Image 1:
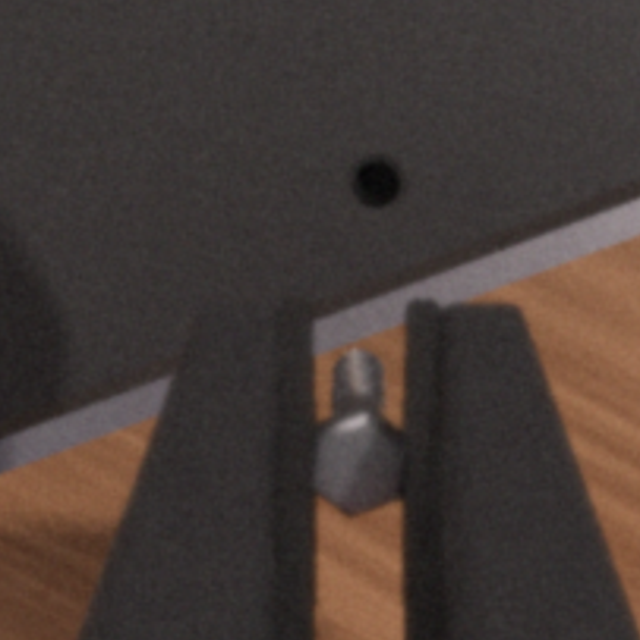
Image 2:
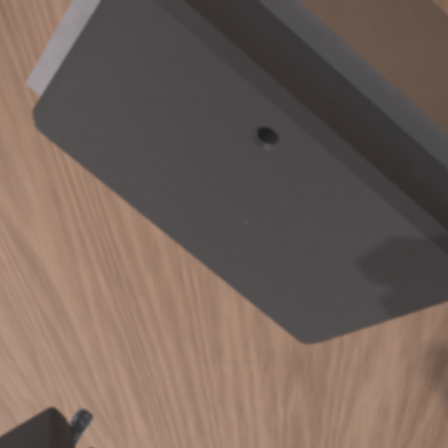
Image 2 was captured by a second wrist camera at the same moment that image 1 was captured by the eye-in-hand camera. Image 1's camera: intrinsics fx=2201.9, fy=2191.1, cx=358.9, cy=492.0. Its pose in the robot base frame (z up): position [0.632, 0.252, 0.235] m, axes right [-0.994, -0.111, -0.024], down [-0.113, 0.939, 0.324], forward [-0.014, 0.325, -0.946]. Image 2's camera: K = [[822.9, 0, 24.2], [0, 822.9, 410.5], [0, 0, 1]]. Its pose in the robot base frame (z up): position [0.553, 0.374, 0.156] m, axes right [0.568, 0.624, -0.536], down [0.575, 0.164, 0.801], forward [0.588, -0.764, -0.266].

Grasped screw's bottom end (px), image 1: (358, 374)
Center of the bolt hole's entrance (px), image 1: (375, 186)
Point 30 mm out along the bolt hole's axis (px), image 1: (368, 271)
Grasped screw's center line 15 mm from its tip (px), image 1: (358, 457)
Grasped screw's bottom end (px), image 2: (86, 413)
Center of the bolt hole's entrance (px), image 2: (266, 138)
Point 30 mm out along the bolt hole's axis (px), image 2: (179, 272)
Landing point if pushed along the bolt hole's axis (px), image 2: (262, 139)
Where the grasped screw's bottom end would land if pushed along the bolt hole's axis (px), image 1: (376, 177)
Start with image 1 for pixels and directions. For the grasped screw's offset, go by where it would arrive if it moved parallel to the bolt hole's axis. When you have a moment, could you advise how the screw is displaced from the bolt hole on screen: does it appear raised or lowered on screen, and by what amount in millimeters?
Raised, 0.7 mm
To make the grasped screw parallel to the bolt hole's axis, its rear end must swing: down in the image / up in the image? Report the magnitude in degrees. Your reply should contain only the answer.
0°
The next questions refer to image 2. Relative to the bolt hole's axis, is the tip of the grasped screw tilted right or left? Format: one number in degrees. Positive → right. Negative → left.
1
